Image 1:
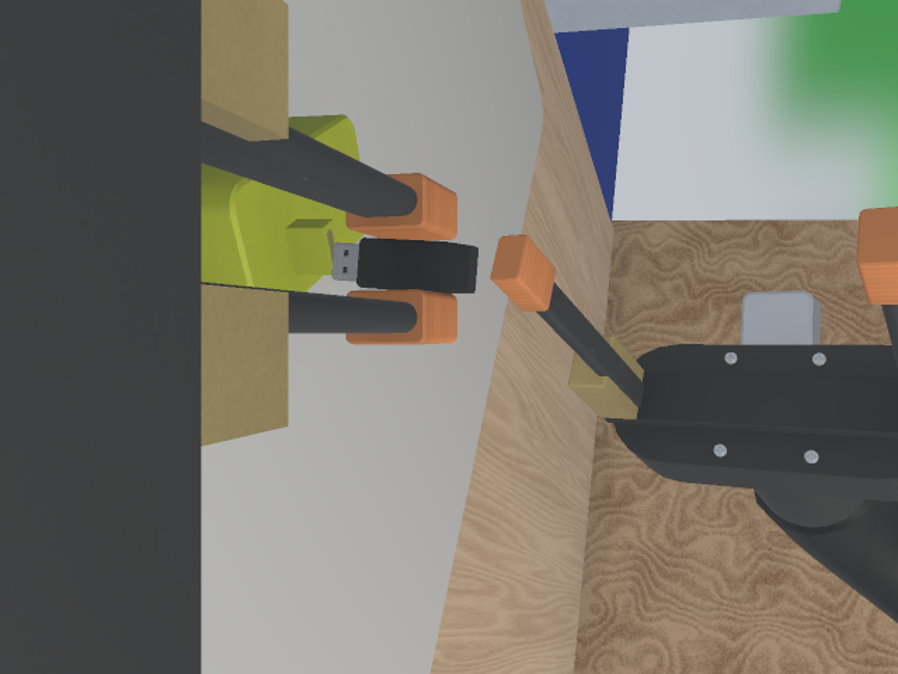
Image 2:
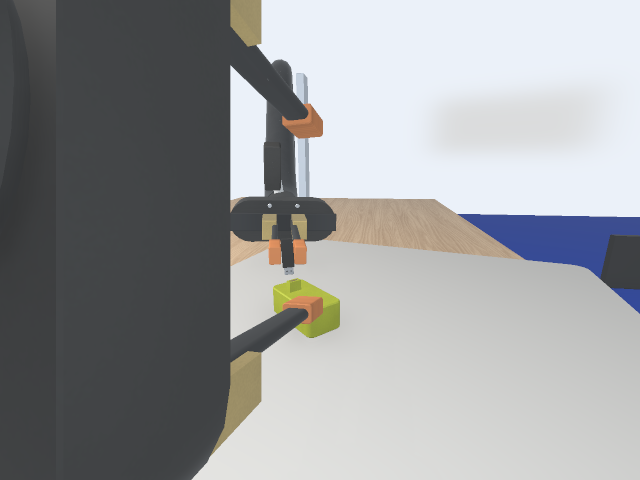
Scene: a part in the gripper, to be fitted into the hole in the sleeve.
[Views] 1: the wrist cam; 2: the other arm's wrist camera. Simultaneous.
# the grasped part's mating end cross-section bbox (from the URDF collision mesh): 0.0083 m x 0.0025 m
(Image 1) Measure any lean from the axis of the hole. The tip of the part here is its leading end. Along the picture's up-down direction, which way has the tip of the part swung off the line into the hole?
Upward

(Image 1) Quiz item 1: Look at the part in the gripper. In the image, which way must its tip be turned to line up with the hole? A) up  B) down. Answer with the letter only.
B

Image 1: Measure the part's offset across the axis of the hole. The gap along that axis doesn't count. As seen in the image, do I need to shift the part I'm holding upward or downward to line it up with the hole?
upward

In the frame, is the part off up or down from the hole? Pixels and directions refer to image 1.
down

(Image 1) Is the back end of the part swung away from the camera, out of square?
No

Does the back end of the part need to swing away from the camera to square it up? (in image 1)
Yes

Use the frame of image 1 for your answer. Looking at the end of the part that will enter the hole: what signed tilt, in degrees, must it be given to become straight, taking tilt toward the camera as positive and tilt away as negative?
3°

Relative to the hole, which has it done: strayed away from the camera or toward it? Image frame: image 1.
toward

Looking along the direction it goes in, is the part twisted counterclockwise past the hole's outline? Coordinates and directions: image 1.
No.

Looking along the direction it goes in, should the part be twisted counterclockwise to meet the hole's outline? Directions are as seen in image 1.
Yes.
